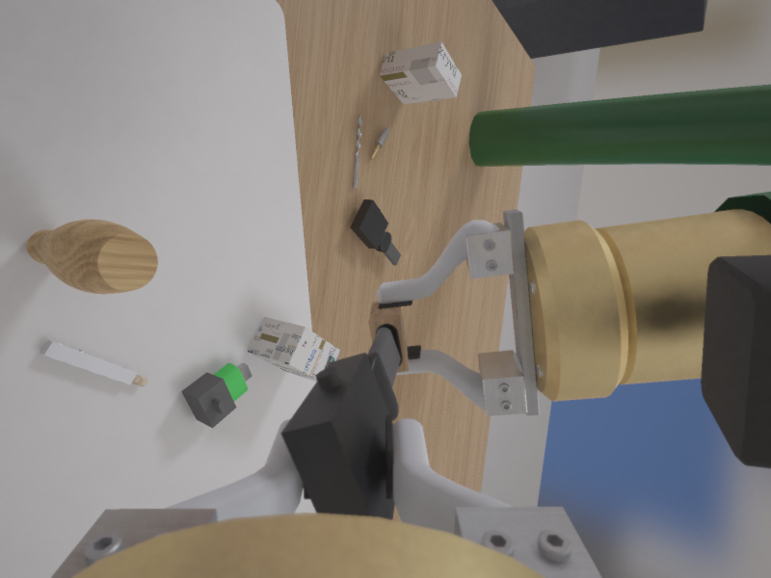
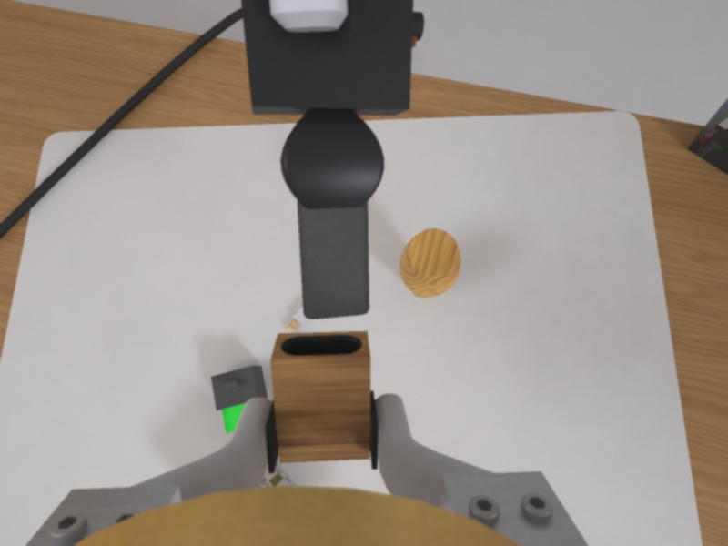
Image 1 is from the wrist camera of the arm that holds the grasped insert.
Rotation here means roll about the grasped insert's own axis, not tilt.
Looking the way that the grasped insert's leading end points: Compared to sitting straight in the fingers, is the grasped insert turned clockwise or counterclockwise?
counterclockwise
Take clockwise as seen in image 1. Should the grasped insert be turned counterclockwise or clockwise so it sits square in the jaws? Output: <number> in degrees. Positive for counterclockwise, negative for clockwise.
-20
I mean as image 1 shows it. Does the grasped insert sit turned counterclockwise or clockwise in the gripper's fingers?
counterclockwise
